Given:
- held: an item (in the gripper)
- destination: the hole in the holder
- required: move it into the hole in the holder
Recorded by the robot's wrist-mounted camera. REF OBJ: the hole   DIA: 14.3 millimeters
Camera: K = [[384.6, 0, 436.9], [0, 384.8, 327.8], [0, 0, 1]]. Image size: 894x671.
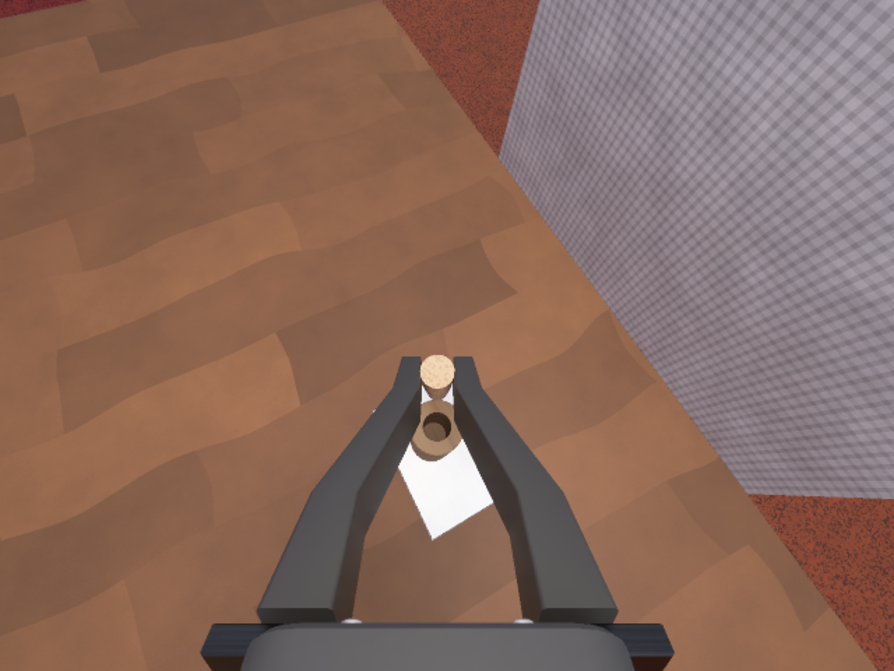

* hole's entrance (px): (437, 426)
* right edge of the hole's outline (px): (451, 426)
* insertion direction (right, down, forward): [-0.06, 0.37, 0.93]
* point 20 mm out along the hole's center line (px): (439, 420)
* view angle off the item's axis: 13°
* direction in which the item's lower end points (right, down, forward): [0.00, 0.37, 0.93]
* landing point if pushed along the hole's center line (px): (437, 391)

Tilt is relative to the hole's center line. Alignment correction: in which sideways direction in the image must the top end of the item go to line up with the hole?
Right

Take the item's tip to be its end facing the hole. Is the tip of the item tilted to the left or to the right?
The tip is tilted to the right.

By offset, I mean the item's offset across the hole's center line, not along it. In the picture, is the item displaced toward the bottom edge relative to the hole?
No

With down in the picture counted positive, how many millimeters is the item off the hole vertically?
-17.9 mm
